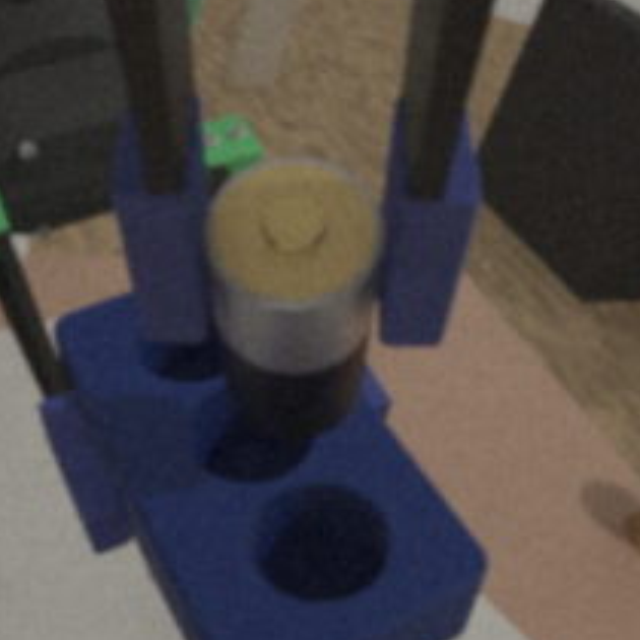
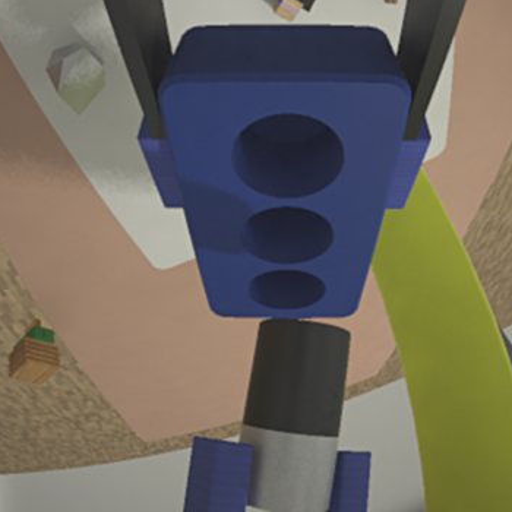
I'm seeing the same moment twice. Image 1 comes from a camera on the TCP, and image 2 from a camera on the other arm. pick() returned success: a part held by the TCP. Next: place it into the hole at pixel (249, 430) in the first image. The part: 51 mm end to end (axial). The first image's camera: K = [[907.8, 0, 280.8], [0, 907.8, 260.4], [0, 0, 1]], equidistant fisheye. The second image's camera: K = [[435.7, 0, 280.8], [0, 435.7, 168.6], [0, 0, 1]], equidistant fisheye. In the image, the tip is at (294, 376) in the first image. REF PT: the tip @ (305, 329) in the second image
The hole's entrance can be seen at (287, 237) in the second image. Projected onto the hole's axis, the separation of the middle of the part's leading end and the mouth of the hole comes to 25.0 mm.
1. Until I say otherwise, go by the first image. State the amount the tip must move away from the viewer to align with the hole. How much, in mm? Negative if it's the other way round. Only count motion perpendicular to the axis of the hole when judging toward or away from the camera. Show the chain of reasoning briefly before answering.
The first image: tip at (294, 376), hole at (249, 430)
The second image: tip at (305, 329), hole at (287, 237)
Let g be the gap along the axis, d the offset away from the first image's camera, and s the offset to the right in the first image
s ≈ 9.1 mm
In the first image it looks 9.8 mm out along the axis: 0.62 g + 0.79 d - 0.03 s = 9.8
In the second image it looks 26.0 mm out along the axis: 0.79 g - 0.55 d + 0.27 s = 26.0
Solving: g = 25.0 mm, d = -6.9 mm
=> 6.9
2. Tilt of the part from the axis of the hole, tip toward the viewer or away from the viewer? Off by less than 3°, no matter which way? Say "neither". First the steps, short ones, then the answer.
If it were straight, the part would be seen about 42° from end-on
It's seen about 25° from end-on
Its rear end leans 42 - 25 = 17° toward the viewer, so its tip points away from the viewer
=> Away
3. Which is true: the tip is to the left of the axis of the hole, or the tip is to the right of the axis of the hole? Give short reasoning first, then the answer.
Tip at (294, 376), hole at (249, 430)
Gap along the axis ≈ 25.0 mm
Pushed straight in, it lands at (293, 455)
Its miss has a component of 42.9 px to the right
Scale that way ≈ 4.72 px/mm
Offset = 42.9 / 4.72 = 9.1 mm
=> Right
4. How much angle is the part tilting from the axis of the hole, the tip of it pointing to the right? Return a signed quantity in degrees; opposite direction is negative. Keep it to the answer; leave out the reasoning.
1
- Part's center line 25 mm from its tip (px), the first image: (294, 312)
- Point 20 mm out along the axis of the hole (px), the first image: (247, 368)
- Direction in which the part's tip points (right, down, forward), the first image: [0.01, 0.53, 0.85]
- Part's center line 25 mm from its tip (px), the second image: (292, 416)
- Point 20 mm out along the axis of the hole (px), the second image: (287, 296)
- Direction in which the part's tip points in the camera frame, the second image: [0.15, -0.84, 0.52]
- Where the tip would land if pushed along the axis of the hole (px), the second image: (303, 257)
